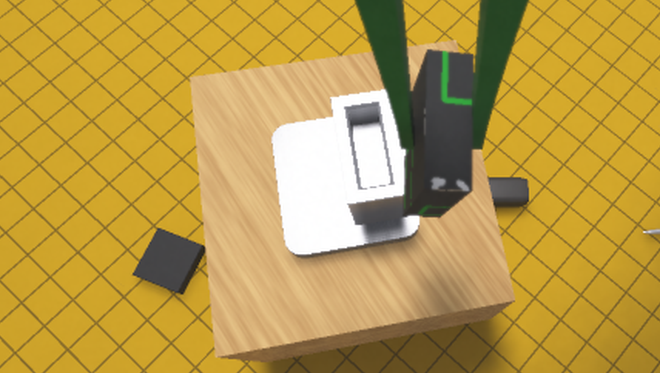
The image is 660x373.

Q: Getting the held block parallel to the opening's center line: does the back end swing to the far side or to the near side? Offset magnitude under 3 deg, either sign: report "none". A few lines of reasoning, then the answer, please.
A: Lower end at (422, 162)
50 mm back along its center line: (448, 120)
If it were straight, that would be at (425, 99)
The difference has a component of 21.5 px to the near side
At about 2.97 px/mm, that's 21.5 / 2.97 = 7.2 mm
Its back end leans asin(7.2 / 50) = 8° that way, so its lower end points to the far side
Answer: Far side
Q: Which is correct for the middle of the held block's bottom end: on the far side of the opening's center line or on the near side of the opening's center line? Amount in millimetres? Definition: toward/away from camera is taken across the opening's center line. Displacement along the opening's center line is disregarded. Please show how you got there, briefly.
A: Lower end at (422, 162), opening at (368, 144)
Gap along the axis ≈ 58.2 mm
Pushed straight in, it lands at (420, 207)
Its miss has a component of 67.2 px to the near side
Scale that way ≈ 1.84 px/mm
Offset = 67.2 / 1.84 = 36.5 mm
Answer: 36.5 mm to the near side
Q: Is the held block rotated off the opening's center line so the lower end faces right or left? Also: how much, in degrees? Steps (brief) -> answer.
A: Lower end at (422, 162)
50 mm back along its center line: (448, 120)
If it were straight, that would be at (425, 99)
The difference has a component of 21.0 px right
At about 3.24 px/mm, that's 21.0 / 3.24 = 6.5 mm
Its back end leans asin(6.5 / 50) = 7° that way, so its lower end points left
Answer: 7 deg left
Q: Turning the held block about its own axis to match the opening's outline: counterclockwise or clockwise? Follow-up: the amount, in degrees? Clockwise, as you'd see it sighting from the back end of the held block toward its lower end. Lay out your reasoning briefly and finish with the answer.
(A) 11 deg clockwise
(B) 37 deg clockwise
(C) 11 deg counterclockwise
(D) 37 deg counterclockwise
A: Across its lower end, its midline runs from (404, 161) to (440, 164)
Matched to the opening, that would run from (404, 165) to (440, 160)
So it's rolled about 11° clockwise
Answer: C
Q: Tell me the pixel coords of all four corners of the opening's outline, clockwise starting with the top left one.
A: (347, 108), (376, 104), (391, 182), (360, 187)
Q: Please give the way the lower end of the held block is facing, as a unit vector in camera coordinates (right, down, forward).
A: [-0.19, 0.11, 0.97]
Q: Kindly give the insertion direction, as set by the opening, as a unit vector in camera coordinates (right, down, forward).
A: [-0.05, 0.25, 0.97]
